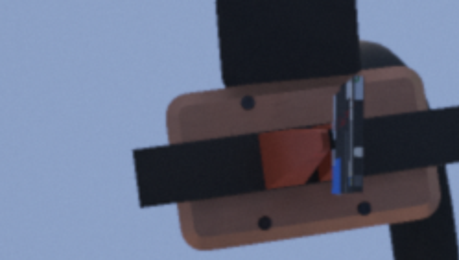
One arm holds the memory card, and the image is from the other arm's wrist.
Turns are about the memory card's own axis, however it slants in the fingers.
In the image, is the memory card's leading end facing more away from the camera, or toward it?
toward
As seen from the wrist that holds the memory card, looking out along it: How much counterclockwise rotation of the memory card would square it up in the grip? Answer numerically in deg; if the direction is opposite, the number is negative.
-9
